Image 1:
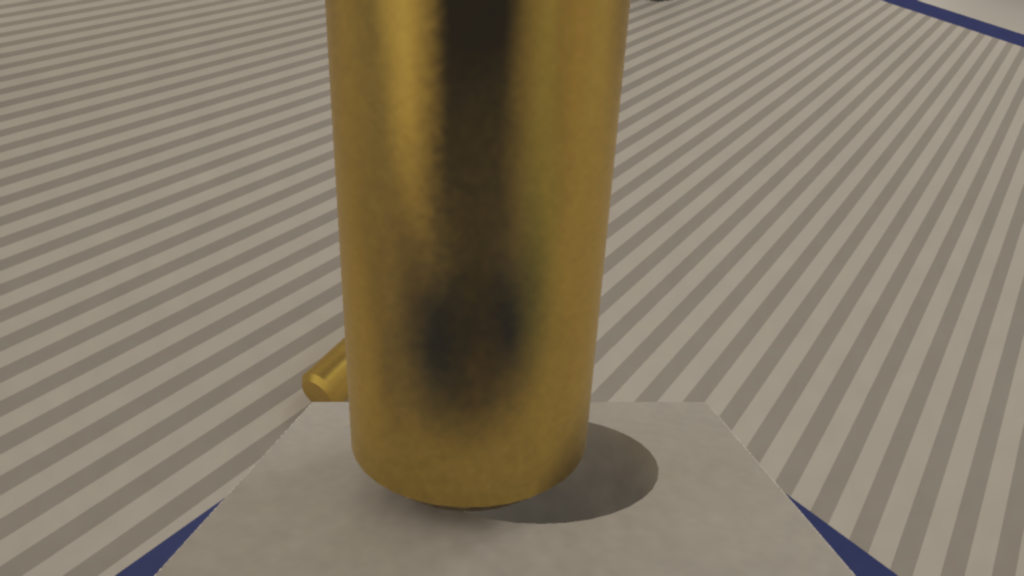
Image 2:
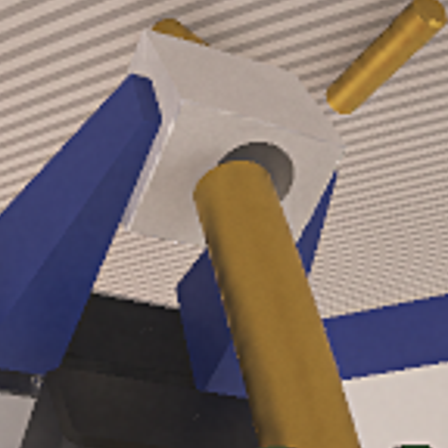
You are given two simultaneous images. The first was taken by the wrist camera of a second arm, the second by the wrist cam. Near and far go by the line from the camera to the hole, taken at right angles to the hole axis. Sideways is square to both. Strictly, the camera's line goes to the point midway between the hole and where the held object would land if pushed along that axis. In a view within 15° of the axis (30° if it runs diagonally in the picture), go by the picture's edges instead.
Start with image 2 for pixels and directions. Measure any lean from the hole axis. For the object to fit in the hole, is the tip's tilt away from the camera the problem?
No
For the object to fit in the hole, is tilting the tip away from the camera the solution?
Yes
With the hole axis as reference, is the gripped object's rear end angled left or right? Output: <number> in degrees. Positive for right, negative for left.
-6
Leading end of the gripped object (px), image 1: (469, 451)
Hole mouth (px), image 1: (536, 459)
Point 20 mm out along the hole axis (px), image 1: (538, 145)
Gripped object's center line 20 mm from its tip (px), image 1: (476, 124)
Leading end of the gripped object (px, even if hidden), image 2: (230, 184)
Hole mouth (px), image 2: (252, 179)
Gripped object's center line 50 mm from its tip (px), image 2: (303, 423)
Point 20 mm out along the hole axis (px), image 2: (287, 245)
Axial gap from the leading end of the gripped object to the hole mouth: 1 mm
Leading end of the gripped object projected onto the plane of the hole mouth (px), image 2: (228, 181)
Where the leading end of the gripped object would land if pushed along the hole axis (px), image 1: (469, 469)
